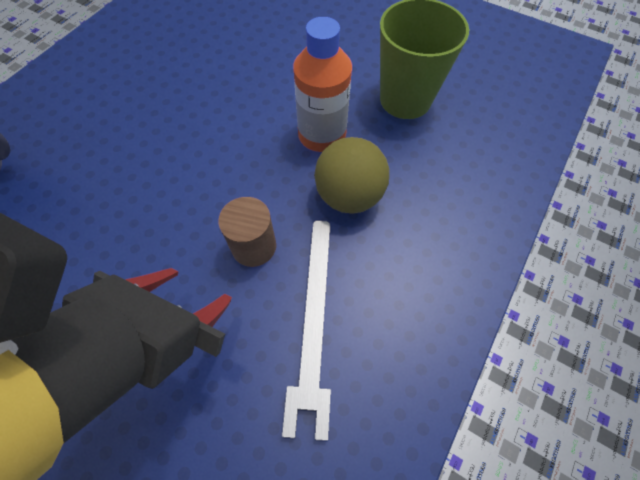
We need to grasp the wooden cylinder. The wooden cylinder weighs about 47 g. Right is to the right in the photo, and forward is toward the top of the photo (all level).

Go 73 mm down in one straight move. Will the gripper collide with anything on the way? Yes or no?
Yes
